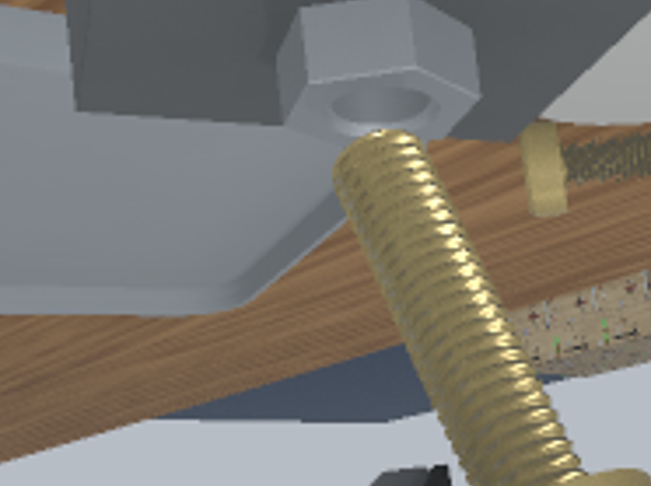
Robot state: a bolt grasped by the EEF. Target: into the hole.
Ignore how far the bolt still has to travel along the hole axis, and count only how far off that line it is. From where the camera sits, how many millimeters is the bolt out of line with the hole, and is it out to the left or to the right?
2 mm, to the left
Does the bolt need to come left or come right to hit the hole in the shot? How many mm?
Right, 2 mm
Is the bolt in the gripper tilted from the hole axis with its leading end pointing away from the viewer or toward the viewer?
Away
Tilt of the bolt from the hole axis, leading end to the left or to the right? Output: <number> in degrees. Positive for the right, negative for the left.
-15
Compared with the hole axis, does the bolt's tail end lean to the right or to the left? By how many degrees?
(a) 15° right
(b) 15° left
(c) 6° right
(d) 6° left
a
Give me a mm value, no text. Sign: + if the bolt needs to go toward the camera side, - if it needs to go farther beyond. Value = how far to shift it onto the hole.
-7
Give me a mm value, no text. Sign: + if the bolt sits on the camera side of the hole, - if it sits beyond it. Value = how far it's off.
7
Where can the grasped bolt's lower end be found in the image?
[377, 163]
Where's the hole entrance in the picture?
[382, 113]
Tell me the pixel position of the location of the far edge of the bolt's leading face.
[384, 191]
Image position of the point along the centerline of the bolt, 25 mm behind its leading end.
[436, 286]
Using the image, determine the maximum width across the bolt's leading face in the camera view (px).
91
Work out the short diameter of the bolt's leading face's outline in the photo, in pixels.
60
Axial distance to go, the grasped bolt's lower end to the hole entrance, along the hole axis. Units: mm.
11 mm
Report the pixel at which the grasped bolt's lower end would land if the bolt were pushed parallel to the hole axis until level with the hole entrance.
[369, 95]
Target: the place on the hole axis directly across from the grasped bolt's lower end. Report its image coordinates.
[389, 178]
